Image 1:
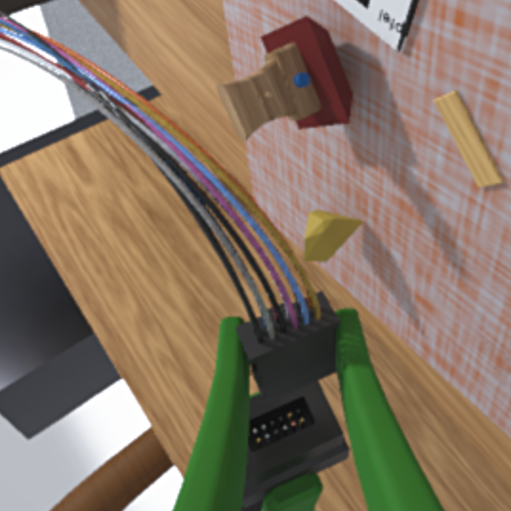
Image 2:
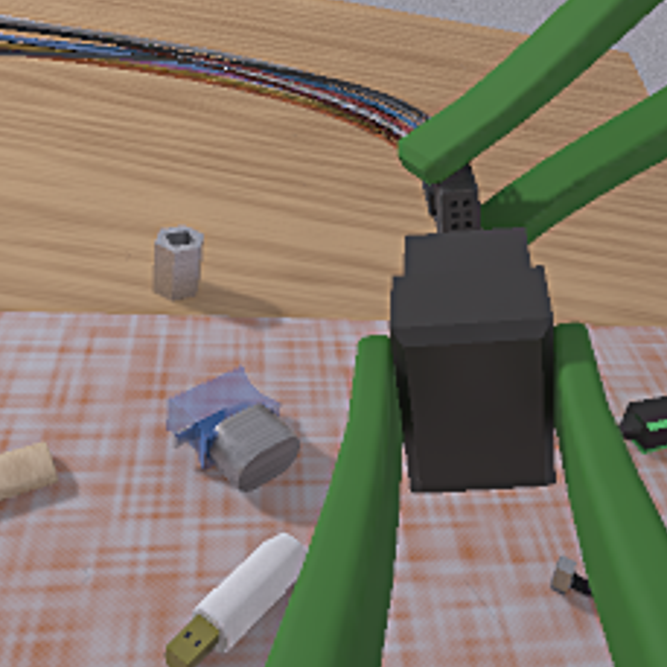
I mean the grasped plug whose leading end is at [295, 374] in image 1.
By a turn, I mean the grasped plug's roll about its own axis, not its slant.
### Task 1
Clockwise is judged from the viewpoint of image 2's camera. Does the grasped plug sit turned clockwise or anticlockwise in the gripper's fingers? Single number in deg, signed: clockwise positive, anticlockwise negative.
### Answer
20
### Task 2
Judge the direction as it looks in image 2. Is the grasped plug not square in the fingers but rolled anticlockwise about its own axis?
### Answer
No
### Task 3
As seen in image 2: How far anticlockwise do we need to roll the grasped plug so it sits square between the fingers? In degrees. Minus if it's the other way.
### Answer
20
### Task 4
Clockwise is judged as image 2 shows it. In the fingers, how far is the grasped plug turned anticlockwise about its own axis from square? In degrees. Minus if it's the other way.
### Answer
-20
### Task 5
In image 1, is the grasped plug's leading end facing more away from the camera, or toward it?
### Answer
Away
